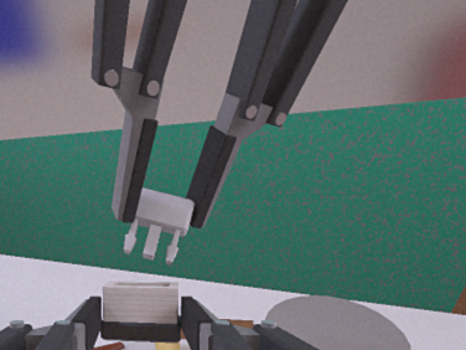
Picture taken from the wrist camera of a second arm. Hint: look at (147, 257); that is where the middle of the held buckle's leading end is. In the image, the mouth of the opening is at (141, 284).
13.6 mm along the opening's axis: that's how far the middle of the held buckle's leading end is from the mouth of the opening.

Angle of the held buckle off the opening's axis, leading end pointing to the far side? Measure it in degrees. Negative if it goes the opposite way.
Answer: -21.0
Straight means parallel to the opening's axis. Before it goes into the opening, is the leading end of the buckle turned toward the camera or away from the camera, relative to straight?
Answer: toward
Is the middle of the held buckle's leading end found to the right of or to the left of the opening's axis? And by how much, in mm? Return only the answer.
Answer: right, 3.0 mm
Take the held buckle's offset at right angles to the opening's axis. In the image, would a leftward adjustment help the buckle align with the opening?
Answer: Yes
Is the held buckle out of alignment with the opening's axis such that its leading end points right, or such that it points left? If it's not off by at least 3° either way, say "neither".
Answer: left
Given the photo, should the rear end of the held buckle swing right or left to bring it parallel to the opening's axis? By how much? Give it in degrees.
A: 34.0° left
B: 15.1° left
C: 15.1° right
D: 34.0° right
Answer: B
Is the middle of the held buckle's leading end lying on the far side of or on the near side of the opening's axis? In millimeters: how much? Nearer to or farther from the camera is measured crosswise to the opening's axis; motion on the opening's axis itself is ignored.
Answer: Hard to tell from this view: somewhere between 10.0 mm to the near side and 5.0 mm to the far side. A closer look or another angle would help.
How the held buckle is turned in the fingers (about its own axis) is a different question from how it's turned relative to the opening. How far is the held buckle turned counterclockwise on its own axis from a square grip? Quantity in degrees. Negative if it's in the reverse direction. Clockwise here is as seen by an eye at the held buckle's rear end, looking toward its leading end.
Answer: -21.9
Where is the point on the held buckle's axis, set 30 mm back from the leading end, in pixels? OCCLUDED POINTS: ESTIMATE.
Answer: (163, 201)
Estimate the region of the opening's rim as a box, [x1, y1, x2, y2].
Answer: [112, 282, 170, 286]
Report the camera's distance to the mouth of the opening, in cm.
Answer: 15.3 cm
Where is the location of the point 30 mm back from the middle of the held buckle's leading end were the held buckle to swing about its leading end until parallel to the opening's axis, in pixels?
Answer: (148, 193)
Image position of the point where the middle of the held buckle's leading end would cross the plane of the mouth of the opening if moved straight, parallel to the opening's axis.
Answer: (147, 285)
